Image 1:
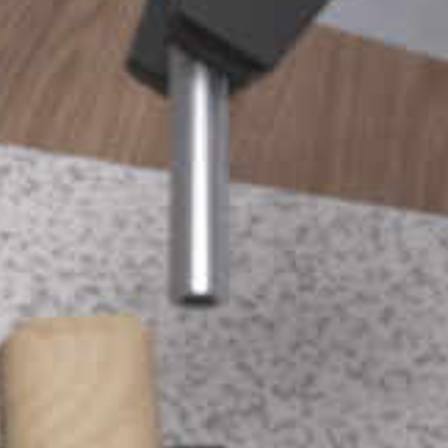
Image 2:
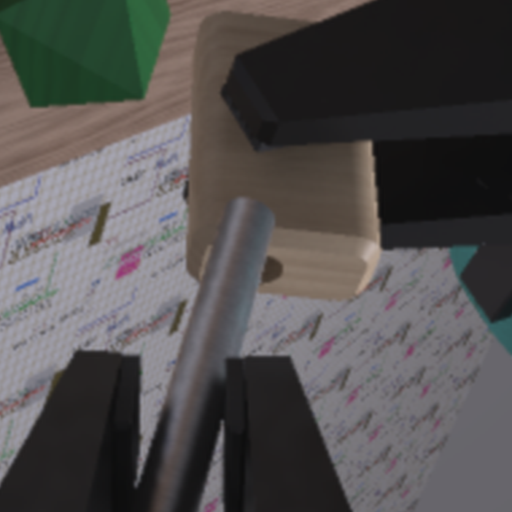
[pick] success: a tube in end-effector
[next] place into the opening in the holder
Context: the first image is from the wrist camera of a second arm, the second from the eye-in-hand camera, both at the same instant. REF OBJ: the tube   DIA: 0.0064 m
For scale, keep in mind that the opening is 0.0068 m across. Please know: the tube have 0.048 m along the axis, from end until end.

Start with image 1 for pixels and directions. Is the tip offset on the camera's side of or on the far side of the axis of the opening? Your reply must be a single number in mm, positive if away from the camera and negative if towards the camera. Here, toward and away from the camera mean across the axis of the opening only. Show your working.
Image 1: tip at [198, 300], opening at [67, 328]
Image 2: tip at [248, 217], opening at [257, 269]
Let g be the gap along the axis, d the offset away from image 1's camera, and s the offset to the right in image 1
s ≈ 13.6 mm
In image 1 it looks 2.1 mm out along the axis: 1.0 g - 0.08 d = 2.1
In image 2 it looks -1.0 mm across the axis (right is positive): -0.95 d + 0.32 s = -1.0
Solving: g = 2.6 mm, d = 5.6 mm
Answer: 5.6

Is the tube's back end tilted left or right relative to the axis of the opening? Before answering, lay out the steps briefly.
Tip at [198, 300]
20 mm back along its center line: [198, 128]
If it were straight, that would be at [185, 113]
The difference has a component of 14.7 px right
At about 9.18 px/mm, that's 14.7 / 9.18 = 1.6 mm
Its back end leans asin(1.6 / 20) = 5° that way, so its tip points left
Answer: Right

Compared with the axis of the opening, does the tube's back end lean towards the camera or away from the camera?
Away

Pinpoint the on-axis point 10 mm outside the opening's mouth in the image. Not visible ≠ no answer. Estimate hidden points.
[62, 229]

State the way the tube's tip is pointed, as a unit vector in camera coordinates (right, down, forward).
[-0.03, 0.90, -0.43]

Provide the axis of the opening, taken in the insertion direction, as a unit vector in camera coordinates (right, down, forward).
[0.06, 0.98, -0.20]

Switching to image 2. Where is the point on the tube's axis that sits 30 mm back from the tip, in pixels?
[189, 424]

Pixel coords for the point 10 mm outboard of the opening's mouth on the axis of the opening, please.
[257, 337]

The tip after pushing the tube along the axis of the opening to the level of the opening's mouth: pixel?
[248, 200]

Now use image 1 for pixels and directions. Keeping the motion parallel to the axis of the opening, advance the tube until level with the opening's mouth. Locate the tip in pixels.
[200, 324]
